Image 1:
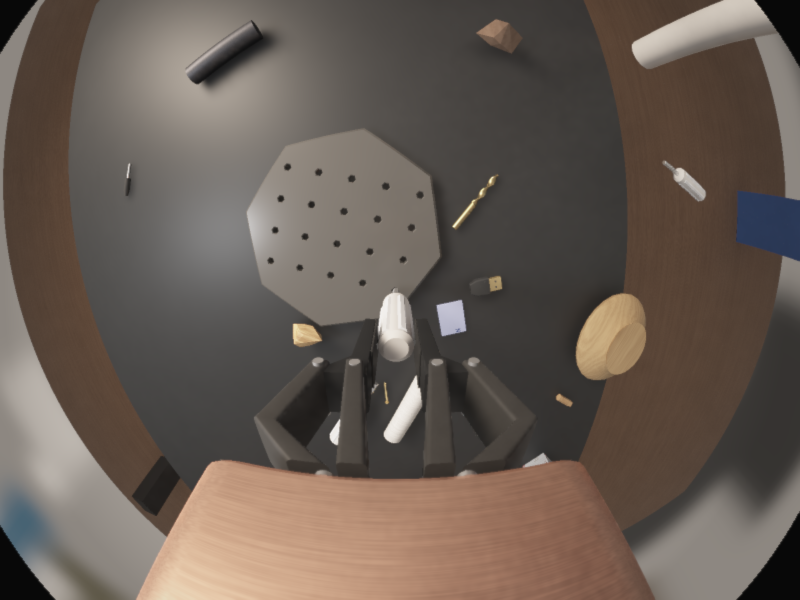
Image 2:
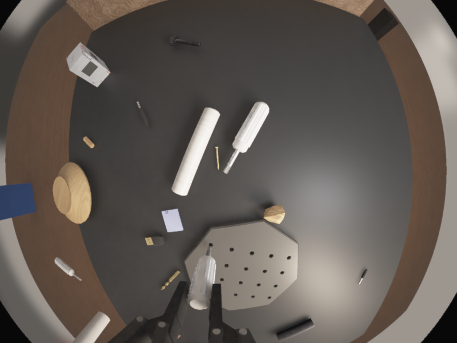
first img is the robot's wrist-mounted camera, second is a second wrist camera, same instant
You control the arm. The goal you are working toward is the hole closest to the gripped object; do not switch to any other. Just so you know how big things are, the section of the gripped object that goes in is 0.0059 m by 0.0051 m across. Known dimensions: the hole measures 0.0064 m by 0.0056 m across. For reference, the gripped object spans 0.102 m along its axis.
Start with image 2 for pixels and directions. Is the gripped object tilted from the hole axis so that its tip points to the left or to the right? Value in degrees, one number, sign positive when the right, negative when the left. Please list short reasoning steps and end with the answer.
Tip at (209, 247)
50 mm back along its center line: (205, 269)
If it were straight, that would be at (205, 269)
The difference has a component of 0.0 px to the left
At about 0.96 px/mm, that's 0.0 / 0.96 = 0.0 mm
Its rear end leans asin(0.0 / 50) = 0° that way
Final answer: 0

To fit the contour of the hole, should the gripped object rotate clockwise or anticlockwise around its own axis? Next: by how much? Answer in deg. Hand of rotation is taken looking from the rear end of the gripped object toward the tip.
Unclear from this view: somewhere between 42 degrees clockwise and 6 degrees clockwise. A closer look or another angle would help.
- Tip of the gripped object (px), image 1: (396, 290)
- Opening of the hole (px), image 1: (395, 291)
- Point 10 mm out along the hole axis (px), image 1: (395, 294)
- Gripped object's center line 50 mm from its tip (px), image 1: (396, 312)
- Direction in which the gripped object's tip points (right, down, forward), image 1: [0.00, -0.29, 0.96]
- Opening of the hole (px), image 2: (210, 245)
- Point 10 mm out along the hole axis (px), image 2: (209, 248)
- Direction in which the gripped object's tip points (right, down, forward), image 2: [0.00, 0.00, 1.00]
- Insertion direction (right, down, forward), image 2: [0.00, 0.00, 1.00]
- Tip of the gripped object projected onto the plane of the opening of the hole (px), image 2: (209, 246)
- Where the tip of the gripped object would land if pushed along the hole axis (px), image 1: (396, 289)
